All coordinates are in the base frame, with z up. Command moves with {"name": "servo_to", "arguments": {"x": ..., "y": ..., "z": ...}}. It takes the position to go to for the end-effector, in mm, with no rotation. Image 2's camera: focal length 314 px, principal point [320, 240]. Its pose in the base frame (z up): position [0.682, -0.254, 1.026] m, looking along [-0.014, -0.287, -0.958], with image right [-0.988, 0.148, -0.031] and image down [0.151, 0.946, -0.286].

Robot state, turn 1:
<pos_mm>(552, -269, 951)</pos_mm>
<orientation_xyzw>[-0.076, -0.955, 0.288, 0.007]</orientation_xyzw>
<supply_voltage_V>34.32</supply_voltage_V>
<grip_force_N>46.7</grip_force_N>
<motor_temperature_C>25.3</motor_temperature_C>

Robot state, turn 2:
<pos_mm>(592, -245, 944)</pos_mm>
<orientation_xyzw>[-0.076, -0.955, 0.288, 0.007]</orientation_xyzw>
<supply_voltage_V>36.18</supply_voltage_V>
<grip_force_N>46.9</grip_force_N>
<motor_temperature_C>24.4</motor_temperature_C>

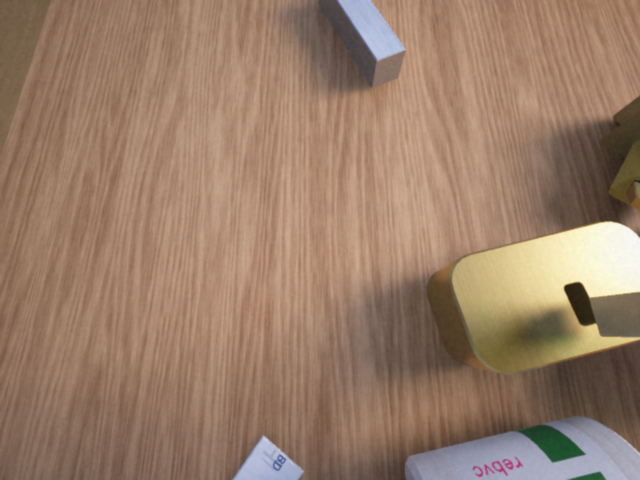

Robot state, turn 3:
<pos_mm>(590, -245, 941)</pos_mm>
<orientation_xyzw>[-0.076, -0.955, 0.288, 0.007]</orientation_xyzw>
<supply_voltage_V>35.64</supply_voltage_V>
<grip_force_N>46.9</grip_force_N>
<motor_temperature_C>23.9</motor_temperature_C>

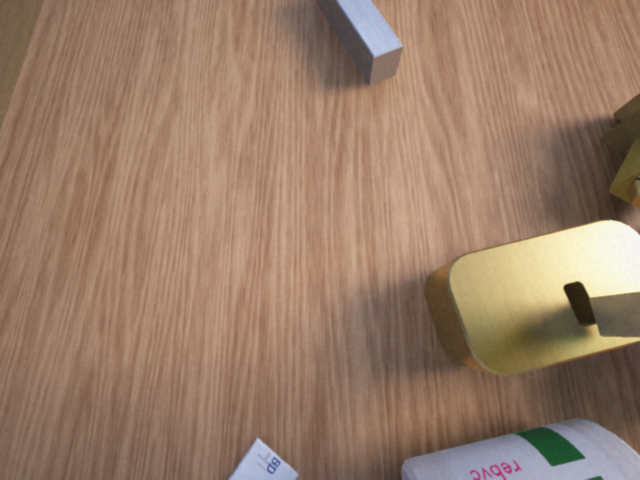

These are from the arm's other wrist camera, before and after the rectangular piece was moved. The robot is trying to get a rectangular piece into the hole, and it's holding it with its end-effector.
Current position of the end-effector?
(590, -245, 941)

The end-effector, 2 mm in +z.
{"name": "servo_to", "arguments": {"x": 590, "y": -245, "z": 943}}
